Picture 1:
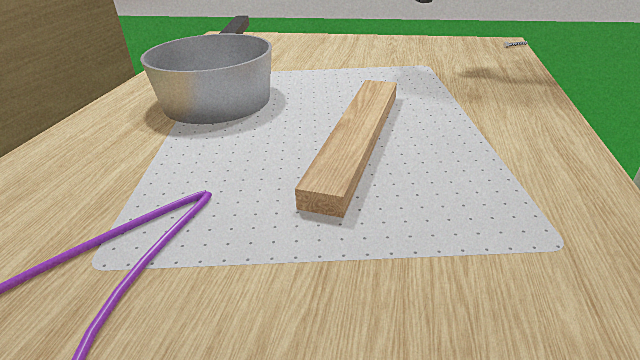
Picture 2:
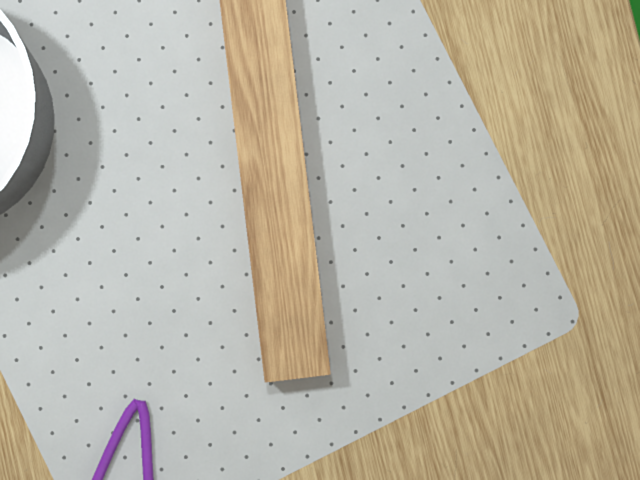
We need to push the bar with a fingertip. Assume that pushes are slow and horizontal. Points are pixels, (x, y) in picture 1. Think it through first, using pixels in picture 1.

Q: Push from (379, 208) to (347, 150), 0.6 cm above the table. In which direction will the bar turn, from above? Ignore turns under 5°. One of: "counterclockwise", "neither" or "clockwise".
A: Center of mass: (357, 132)
Looking along the push, its line passes 1.7 cm left of the center of mass.
Pushing on the left turns it clockwise.
Answer: clockwise
